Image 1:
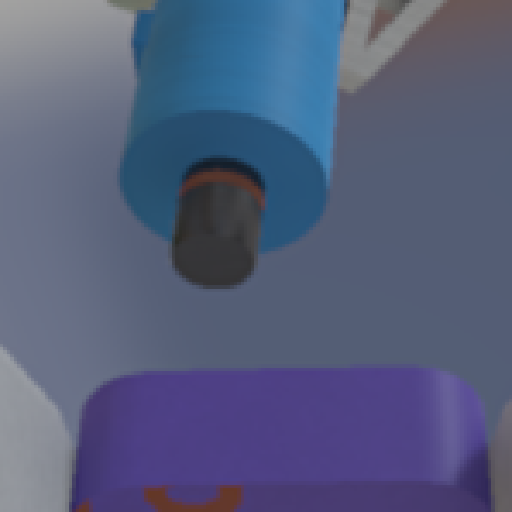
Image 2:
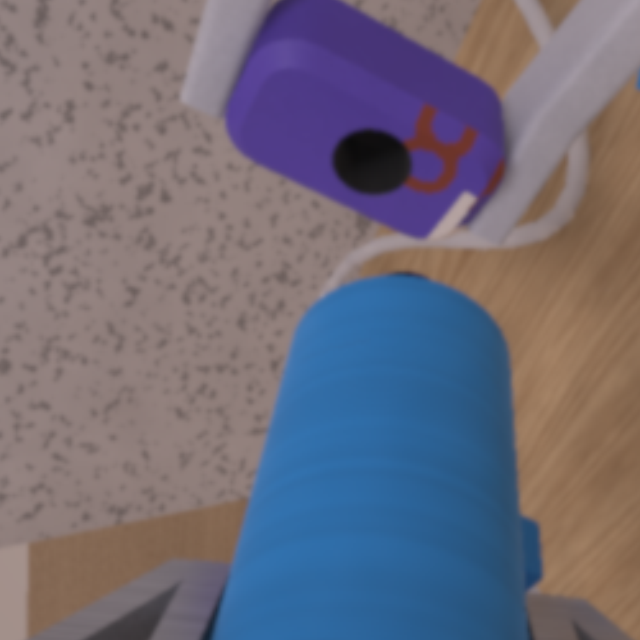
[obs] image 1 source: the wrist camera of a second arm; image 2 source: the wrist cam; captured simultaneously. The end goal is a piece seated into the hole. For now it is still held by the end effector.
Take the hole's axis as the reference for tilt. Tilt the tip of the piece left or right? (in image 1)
Right

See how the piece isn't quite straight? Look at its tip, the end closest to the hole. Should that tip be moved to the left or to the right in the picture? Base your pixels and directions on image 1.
Right

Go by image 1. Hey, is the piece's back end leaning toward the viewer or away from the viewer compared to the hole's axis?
Toward

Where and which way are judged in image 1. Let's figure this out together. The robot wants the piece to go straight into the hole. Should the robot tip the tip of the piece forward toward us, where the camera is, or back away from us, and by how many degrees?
Forward toward us, 8 degrees.
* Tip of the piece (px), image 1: (212, 262)
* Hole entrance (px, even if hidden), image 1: (271, 427)
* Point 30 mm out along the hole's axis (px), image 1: (274, 224)
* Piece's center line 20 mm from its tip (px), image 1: (231, 130)
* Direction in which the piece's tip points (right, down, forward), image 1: [-0.08, 0.88, -0.46]
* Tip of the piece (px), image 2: (405, 302)
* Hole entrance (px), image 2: (372, 163)
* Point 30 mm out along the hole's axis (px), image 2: (346, 329)
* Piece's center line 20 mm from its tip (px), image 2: (393, 428)
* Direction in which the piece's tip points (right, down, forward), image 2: [0.08, -0.60, 0.80]
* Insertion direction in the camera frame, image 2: [0.08, -0.71, 0.70]
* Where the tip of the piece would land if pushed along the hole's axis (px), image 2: (416, 179)
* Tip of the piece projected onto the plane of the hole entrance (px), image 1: (203, 422)
